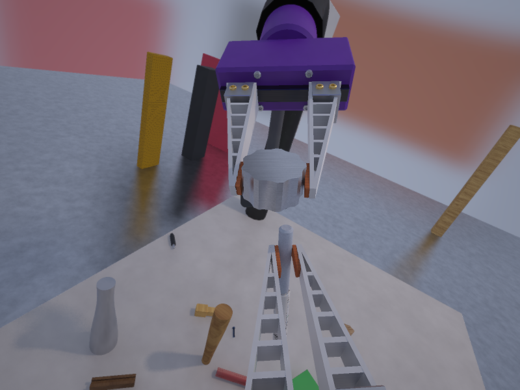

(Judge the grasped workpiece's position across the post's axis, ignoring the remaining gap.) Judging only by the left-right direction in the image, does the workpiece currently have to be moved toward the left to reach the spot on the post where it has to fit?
No

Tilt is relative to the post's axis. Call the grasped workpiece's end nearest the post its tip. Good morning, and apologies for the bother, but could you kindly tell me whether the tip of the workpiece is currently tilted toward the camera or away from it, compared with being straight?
Away
